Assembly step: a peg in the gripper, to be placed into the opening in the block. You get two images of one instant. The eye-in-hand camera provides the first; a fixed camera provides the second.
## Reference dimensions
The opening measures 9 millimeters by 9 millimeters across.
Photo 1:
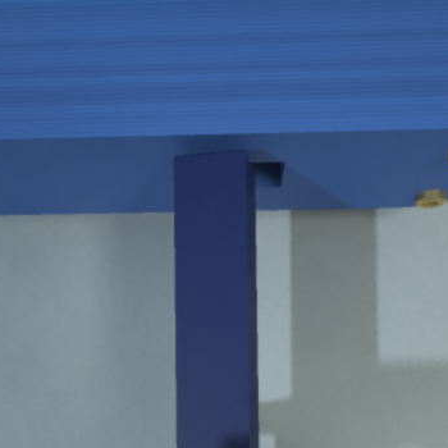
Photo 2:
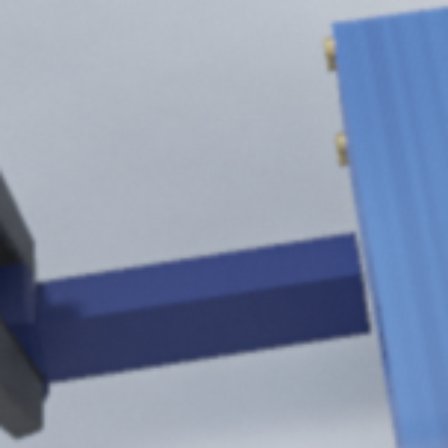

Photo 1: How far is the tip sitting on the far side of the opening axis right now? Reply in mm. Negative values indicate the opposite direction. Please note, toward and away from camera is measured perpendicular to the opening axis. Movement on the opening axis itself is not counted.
-6.7
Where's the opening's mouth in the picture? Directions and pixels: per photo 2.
(383, 347)
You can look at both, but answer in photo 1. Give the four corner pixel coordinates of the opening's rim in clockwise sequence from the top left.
(215, 163), (285, 161), (281, 187), (217, 188)
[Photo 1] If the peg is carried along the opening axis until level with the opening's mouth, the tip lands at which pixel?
(216, 156)
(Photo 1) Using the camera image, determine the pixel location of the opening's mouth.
(249, 175)
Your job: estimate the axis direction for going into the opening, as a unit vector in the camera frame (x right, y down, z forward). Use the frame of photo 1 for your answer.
[-0.01, -1.00, 0.05]
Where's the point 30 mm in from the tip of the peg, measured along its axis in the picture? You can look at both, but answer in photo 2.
(114, 321)
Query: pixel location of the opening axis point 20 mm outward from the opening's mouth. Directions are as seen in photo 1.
(251, 322)
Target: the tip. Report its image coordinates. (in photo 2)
(364, 282)
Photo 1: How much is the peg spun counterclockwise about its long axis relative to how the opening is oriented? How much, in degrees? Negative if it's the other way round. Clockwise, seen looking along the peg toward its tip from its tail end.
9
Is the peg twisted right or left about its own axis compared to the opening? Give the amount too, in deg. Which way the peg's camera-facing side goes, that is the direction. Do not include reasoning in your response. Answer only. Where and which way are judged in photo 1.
Left, 9 degrees
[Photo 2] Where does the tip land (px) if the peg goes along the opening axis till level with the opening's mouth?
(374, 280)
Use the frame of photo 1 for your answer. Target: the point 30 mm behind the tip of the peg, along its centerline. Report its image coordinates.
(219, 405)
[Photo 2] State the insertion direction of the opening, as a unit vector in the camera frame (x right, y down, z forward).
[0.99, -0.14, 0.00]
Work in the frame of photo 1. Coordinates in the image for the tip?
(216, 165)
